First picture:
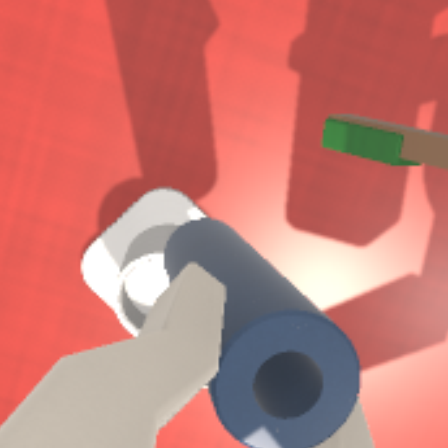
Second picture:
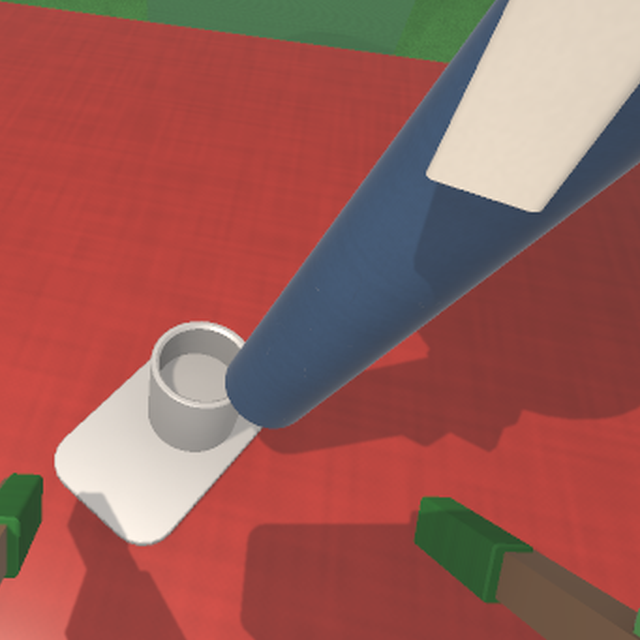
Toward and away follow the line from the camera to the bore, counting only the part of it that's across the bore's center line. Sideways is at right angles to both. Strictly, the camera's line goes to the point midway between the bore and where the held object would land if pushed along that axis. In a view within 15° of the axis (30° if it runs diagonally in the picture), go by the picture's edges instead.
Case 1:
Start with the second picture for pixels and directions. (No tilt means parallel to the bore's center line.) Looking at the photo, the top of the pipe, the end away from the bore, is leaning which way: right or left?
right

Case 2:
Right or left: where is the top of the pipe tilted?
right

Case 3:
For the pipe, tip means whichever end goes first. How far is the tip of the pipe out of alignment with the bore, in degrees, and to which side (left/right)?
10 degrees, left

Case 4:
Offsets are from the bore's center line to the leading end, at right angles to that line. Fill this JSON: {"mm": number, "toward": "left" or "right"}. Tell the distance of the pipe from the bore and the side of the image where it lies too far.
{"mm": 20.0, "toward": "right"}

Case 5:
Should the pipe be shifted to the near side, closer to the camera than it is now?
No

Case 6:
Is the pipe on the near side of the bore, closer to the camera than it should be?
Yes

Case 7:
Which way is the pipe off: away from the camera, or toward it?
toward

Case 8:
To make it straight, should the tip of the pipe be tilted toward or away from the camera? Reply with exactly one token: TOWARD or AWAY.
TOWARD

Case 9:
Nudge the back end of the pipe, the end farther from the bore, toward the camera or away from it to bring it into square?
Away from it

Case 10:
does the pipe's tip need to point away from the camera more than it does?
no
